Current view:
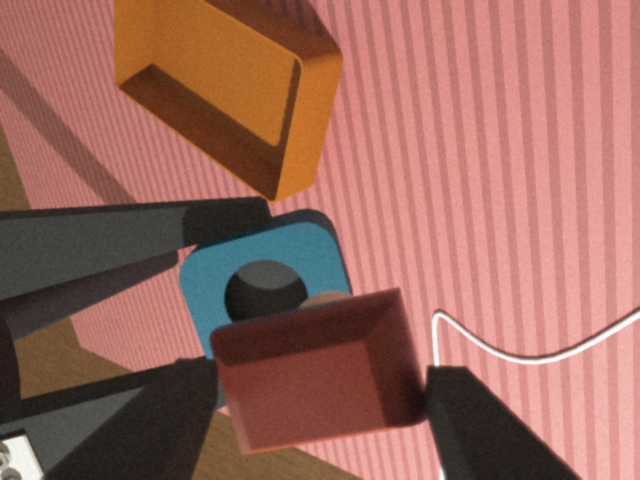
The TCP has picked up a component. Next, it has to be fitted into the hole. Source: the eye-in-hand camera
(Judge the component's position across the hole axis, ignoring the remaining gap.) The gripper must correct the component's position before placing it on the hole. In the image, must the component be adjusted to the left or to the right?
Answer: To the left
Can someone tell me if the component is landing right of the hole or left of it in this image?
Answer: It's landing right of it.
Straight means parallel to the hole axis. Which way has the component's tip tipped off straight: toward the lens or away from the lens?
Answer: Away from the lens, by 3.9°.
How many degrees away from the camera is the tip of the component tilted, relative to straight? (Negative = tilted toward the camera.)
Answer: 3.9°
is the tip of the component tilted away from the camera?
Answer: yes
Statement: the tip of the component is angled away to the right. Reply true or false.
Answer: true
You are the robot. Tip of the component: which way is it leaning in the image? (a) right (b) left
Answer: a
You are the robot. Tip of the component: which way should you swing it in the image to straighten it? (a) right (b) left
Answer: b
